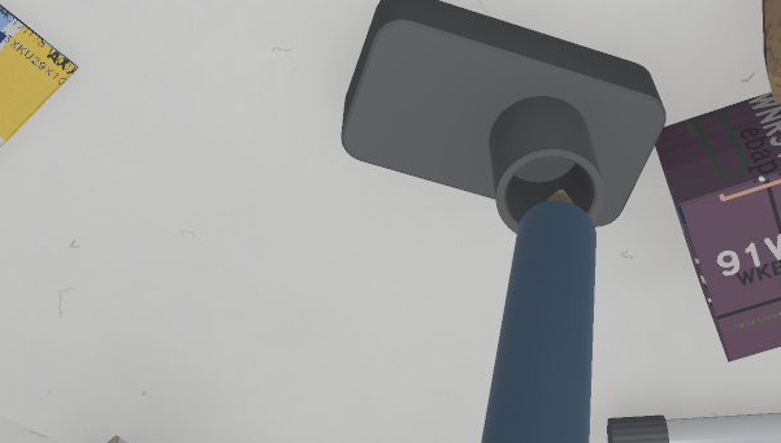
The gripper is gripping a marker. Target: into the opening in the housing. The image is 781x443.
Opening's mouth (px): (550, 196)
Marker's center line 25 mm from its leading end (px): (555, 251)
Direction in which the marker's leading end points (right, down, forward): [0.13, -0.38, 0.92]
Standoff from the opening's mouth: 1 mm
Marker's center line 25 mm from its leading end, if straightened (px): (576, 265)
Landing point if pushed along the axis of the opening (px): (560, 189)

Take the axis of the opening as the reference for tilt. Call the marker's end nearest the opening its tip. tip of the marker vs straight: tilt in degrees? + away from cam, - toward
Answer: +8.4°

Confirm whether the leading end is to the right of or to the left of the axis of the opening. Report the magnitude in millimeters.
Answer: Right, 2 mm

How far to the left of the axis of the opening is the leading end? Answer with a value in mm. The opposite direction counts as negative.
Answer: -2

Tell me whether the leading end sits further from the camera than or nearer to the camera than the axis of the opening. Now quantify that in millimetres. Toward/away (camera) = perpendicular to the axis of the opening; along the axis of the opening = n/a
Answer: Nearer, 1 mm

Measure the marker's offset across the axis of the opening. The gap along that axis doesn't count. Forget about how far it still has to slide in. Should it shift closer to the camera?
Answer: No

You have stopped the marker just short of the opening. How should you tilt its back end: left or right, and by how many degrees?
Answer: Right, 7.4°
